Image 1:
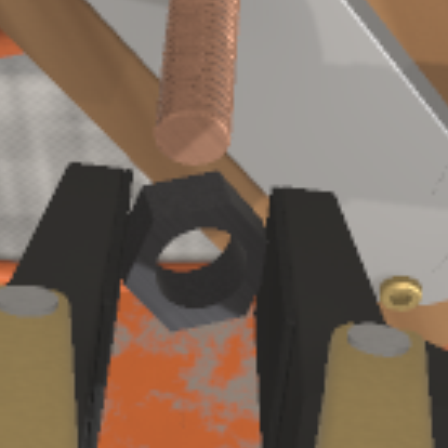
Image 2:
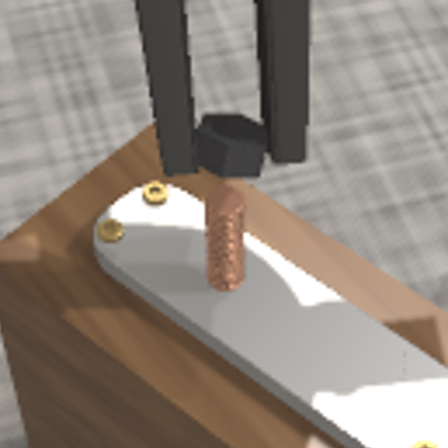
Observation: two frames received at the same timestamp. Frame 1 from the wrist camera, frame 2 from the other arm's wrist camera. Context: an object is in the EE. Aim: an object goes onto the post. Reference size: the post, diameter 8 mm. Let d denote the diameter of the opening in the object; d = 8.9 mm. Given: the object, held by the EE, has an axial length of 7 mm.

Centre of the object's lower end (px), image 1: (187, 232)
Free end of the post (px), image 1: (192, 140)
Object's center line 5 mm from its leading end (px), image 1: (197, 259)
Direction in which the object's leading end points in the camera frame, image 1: [-0.22, -0.49, 0.84]
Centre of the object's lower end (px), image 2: (227, 162)
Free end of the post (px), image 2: (225, 199)
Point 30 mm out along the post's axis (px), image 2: (224, 83)
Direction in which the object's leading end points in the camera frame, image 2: [-0.18, 0.81, 0.56]
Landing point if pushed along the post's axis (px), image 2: (228, 204)
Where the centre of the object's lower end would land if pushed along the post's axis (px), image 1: (194, 148)
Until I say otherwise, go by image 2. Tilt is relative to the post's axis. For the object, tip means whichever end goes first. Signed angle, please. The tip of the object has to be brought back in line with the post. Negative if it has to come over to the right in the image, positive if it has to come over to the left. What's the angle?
-11°
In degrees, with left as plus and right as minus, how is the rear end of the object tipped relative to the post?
-11°
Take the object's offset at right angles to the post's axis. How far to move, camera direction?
1 mm away from the camera.
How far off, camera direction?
1 mm too close to the camera.
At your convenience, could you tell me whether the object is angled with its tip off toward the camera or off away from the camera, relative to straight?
Toward
